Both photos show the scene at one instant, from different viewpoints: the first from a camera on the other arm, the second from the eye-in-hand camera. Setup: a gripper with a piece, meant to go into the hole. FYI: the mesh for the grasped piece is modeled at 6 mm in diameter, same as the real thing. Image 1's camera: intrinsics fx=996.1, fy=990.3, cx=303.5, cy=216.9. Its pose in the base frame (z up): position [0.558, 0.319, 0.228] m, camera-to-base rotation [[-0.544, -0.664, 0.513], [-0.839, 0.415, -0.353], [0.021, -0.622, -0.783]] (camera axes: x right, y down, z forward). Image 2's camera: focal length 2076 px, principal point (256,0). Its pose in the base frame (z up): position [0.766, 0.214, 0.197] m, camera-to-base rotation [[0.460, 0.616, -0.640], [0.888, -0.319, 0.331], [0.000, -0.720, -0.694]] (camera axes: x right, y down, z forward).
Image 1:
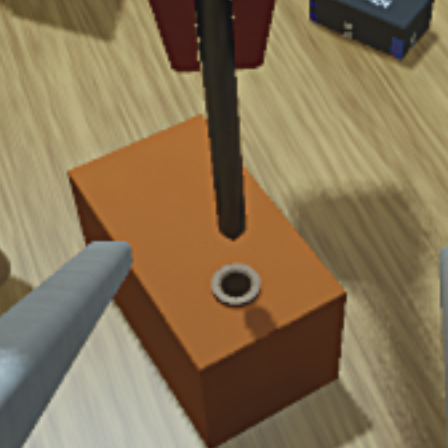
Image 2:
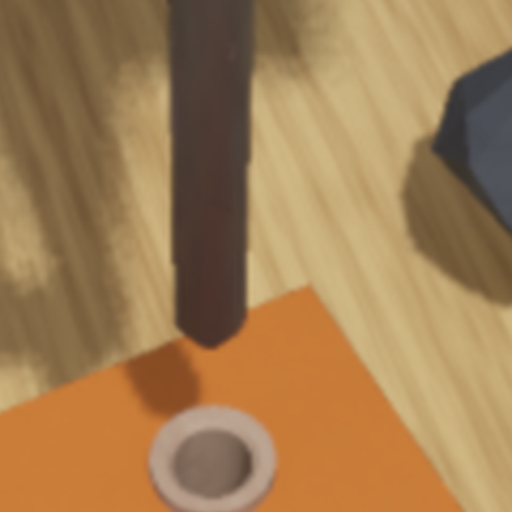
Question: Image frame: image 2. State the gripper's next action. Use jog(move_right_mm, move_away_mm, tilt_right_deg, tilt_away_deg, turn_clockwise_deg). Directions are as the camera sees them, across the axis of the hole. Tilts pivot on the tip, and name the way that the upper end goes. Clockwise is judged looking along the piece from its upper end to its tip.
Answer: jog(0.0, 0.1, -1, 0, 0)
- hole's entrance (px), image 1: (236,283)
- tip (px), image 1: (233,237)
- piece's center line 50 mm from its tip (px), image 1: (218,64)
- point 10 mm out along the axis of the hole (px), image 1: (234,257)
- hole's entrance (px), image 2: (212,458)
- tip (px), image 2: (209,341)
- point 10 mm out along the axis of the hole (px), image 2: (210,391)
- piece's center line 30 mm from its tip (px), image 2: (210,89)
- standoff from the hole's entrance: 17.1 mm
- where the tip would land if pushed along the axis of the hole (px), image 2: (212,459)
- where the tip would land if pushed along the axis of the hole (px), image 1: (235,282)
